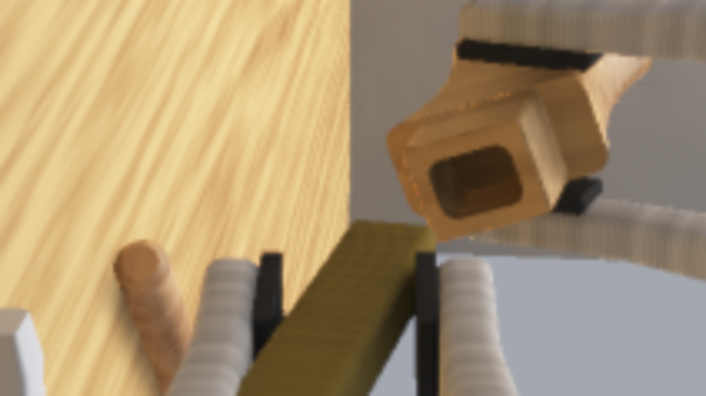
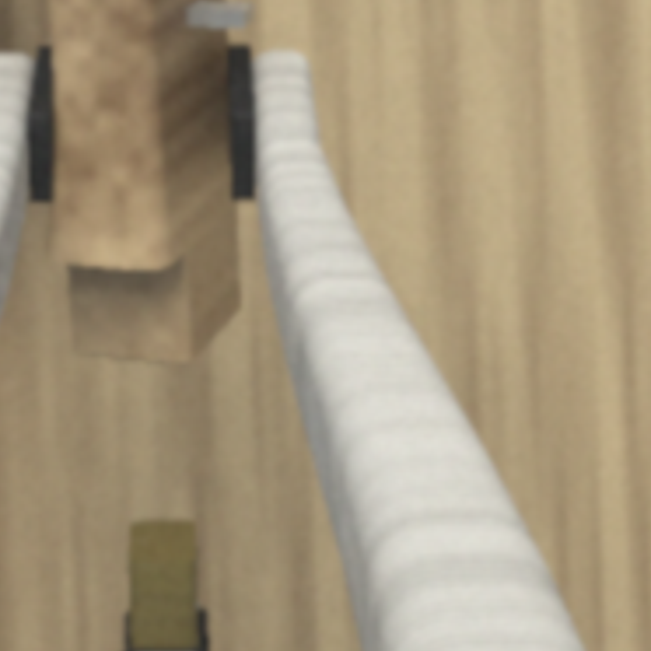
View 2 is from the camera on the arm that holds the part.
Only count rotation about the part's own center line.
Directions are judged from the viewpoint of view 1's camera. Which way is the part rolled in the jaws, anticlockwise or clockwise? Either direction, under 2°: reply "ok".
anticlockwise
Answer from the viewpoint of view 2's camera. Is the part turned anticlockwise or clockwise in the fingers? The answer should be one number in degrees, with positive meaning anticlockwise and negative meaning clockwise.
-21
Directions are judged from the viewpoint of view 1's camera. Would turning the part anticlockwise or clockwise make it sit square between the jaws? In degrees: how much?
21° clockwise
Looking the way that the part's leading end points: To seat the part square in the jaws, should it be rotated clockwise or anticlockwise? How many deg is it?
21° anticlockwise
